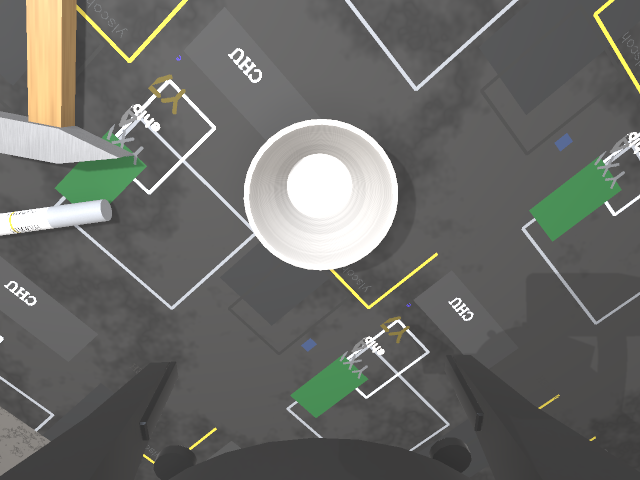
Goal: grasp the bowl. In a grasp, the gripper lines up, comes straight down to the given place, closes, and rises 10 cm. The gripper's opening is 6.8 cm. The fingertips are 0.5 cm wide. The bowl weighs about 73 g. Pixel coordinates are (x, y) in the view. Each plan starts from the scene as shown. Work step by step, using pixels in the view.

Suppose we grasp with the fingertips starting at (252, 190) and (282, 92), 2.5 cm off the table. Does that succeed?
Way in: a finger hits the bowl at (246, 195).
Answer: No

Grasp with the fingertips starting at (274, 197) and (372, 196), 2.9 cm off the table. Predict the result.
Way in: a finger hits the bowl at (382, 202).
Answer: A finger hits the bowl on the way in.
